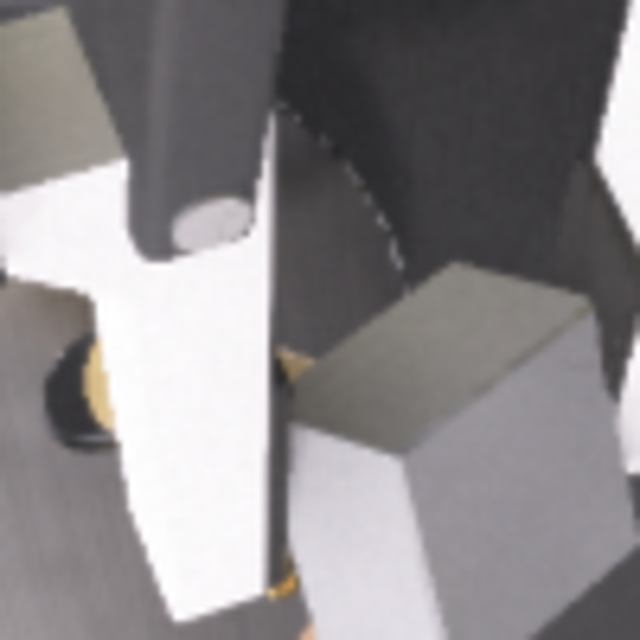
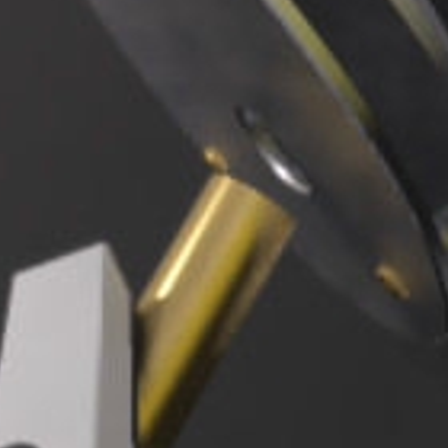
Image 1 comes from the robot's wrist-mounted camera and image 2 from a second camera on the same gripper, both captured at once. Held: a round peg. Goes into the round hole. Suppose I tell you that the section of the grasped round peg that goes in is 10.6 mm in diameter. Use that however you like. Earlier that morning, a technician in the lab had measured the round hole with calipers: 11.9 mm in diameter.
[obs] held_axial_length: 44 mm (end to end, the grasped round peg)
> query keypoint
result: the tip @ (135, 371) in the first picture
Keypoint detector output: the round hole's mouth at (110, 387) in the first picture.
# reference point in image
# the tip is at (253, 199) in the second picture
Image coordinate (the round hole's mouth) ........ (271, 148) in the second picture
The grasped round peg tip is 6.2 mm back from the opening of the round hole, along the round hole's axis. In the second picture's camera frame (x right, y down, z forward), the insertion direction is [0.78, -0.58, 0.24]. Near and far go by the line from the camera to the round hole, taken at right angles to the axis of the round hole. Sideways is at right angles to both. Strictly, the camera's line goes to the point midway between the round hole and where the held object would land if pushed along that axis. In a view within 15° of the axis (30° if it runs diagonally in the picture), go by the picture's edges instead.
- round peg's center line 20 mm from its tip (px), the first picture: (301, 427)
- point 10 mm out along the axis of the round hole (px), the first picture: (163, 449)
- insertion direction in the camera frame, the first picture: [-0.50, -0.58, 0.64]
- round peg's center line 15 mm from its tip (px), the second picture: (185, 319)
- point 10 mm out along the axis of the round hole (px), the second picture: (205, 203)
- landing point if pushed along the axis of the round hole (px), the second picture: (295, 165)
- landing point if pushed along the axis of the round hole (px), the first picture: (103, 334)
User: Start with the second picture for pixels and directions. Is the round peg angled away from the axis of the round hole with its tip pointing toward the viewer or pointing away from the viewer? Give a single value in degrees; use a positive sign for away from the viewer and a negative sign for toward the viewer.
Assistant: 1
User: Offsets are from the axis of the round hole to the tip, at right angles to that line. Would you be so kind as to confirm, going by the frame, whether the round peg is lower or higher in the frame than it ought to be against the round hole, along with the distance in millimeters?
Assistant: Lower, 3 mm
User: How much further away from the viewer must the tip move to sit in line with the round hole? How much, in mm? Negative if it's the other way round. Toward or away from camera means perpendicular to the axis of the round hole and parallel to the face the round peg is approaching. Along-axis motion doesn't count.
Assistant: 5
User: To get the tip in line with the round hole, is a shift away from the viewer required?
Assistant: yes
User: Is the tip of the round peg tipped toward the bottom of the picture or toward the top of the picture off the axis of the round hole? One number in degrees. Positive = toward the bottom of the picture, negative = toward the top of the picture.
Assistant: -20
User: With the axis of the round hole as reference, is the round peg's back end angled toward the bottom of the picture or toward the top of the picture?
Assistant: down
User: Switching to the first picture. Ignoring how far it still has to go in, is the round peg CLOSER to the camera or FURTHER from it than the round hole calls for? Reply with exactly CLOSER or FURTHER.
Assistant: CLOSER
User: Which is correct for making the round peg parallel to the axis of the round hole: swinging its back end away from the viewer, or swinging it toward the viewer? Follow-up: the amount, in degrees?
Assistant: away, 4°
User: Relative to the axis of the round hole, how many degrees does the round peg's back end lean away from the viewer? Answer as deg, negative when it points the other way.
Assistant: -4
